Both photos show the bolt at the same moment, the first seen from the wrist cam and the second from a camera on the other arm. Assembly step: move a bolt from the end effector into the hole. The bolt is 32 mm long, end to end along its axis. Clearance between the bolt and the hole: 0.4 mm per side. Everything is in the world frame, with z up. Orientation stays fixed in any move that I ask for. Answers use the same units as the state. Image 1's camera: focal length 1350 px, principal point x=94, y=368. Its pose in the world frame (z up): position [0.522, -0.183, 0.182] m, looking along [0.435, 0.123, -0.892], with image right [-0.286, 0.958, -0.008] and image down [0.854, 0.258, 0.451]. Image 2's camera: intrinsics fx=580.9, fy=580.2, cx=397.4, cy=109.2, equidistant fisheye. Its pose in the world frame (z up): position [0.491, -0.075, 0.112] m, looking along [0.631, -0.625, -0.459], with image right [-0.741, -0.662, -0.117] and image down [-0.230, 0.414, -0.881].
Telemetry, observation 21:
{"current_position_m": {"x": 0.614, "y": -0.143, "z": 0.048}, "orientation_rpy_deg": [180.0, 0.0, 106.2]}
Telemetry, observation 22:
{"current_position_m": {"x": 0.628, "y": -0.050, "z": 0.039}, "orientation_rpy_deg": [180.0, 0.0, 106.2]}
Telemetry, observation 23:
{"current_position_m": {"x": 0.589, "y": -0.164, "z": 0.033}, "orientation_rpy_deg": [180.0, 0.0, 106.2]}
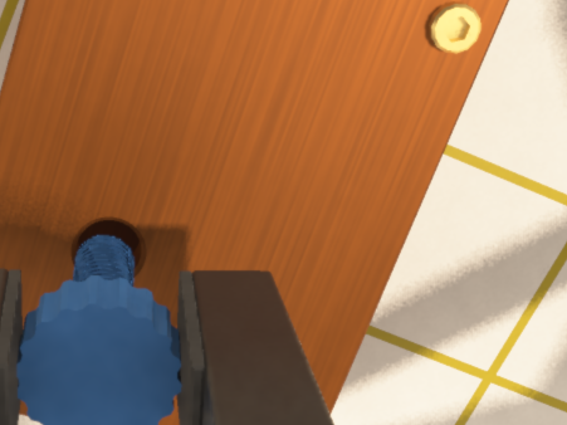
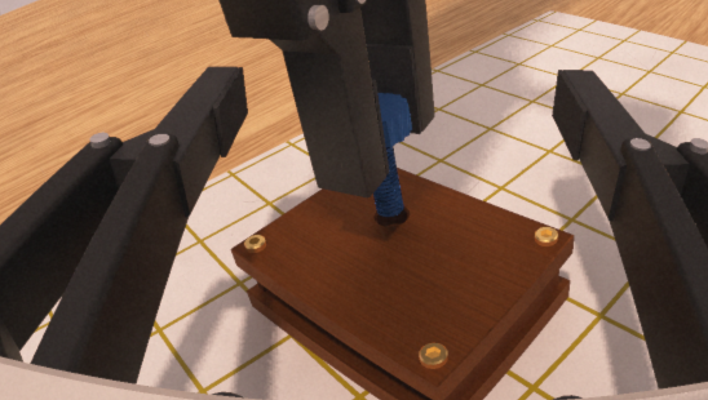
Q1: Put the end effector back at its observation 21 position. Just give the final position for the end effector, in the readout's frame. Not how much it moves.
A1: {"x": 0.614, "y": -0.143, "z": 0.048}
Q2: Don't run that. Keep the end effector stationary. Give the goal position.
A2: {"x": 0.589, "y": -0.164, "z": 0.033}
